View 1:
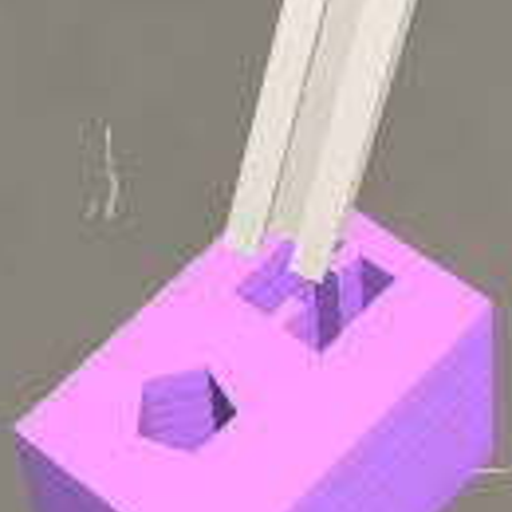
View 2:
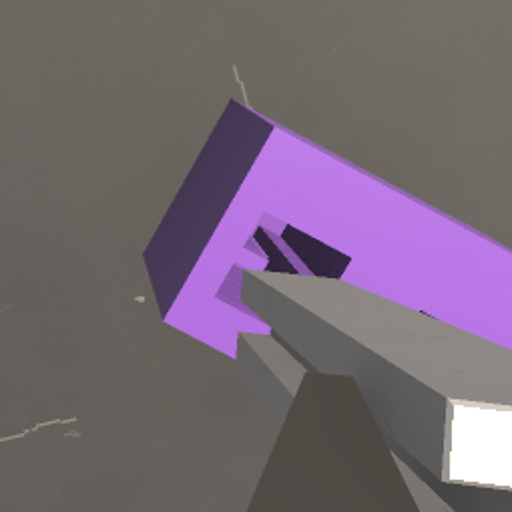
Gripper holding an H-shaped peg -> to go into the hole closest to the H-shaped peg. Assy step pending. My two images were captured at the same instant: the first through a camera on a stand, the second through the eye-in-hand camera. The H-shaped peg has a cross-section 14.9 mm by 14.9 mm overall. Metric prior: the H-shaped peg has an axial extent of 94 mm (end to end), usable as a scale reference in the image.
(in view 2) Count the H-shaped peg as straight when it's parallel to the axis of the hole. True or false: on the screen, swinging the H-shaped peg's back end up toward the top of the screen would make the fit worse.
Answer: True

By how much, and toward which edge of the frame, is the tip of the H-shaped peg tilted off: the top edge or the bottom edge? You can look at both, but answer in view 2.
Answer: 12° toward the bottom edge

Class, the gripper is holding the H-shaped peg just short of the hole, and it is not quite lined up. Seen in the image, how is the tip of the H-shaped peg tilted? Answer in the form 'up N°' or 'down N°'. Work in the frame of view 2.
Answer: down 12°

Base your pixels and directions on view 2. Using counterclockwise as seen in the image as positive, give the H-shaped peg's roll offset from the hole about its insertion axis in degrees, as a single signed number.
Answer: 23

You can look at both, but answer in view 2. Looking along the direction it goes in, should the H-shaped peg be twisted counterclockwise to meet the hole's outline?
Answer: No.

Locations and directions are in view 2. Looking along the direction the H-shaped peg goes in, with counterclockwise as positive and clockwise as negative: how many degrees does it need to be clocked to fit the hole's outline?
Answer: -23°

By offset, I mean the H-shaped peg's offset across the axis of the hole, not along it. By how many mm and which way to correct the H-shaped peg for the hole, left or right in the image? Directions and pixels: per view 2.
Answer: 1.7 mm right

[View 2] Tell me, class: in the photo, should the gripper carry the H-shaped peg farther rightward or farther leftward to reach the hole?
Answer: It should carry it farther rightward.

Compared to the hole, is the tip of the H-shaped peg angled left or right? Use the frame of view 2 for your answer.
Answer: Right.

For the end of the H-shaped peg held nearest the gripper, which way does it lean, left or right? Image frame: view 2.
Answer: left

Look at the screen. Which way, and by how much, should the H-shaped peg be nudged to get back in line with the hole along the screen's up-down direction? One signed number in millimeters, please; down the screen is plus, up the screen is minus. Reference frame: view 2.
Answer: -3.7 mm

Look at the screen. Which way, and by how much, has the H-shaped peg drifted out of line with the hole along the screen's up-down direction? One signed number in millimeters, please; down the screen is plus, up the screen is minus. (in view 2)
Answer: +3.7 mm

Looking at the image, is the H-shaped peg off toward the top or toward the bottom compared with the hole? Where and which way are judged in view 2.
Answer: It's off toward the bottom of the image.
